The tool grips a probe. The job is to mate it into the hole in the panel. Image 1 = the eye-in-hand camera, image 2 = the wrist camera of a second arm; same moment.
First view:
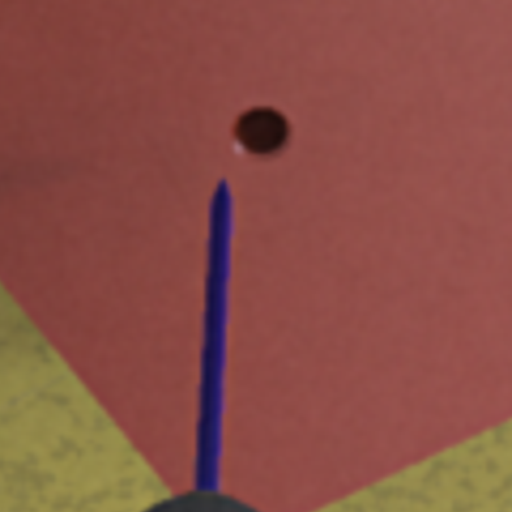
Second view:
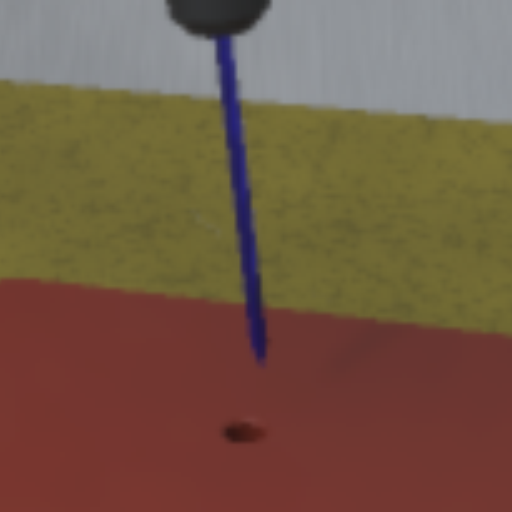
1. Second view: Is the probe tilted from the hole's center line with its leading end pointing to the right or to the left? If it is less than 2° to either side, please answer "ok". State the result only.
right

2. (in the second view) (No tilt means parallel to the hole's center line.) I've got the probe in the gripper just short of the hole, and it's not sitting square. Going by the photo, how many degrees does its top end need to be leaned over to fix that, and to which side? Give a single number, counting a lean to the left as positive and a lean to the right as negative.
-5°

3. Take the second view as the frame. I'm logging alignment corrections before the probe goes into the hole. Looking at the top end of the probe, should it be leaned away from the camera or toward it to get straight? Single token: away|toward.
toward

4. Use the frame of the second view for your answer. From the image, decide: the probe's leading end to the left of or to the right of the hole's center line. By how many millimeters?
right, 2.0 mm

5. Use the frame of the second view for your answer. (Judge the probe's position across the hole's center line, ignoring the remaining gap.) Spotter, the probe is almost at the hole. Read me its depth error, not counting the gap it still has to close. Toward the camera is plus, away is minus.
-2.7 mm

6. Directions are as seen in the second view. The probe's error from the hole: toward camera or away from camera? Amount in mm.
Away from camera, 2.7 mm.
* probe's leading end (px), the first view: (222, 177)
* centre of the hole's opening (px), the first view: (261, 134)
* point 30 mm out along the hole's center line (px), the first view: (276, 344)
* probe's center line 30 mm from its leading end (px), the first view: (207, 464)
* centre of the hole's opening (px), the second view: (244, 430)
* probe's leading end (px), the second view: (261, 367)
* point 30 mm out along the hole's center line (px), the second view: (237, 165)
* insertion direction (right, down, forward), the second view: [0.01, 0.76, 0.66]
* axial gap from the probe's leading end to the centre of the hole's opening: 5.9 mm
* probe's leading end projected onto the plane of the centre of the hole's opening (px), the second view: (262, 417)
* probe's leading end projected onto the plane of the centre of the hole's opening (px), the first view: (221, 141)
